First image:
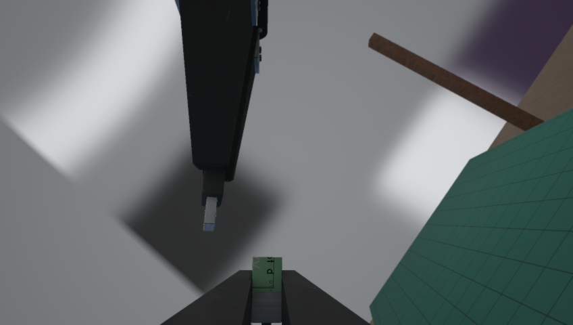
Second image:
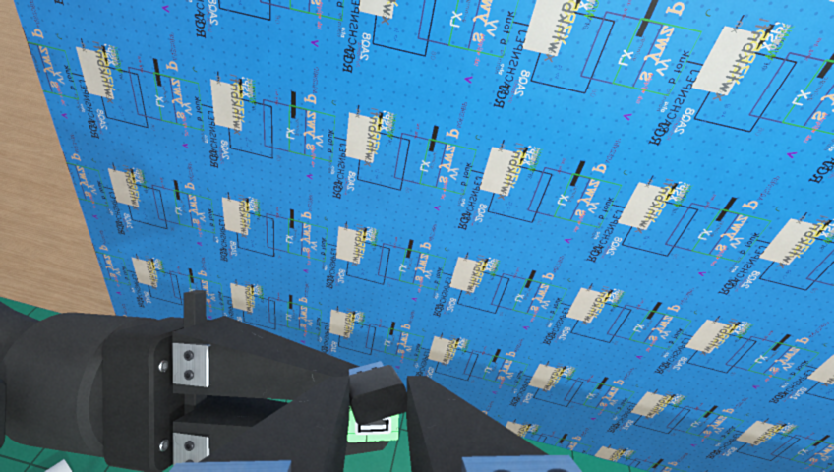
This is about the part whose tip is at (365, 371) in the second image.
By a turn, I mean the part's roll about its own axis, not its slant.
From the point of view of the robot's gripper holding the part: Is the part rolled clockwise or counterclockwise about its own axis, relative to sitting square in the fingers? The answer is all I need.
Counterclockwise

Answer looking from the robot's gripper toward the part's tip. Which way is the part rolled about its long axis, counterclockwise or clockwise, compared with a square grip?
Counterclockwise

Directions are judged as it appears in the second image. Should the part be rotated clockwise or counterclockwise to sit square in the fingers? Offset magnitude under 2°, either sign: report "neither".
Clockwise

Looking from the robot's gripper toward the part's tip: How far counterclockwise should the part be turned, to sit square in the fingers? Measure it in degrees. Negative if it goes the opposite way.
-12
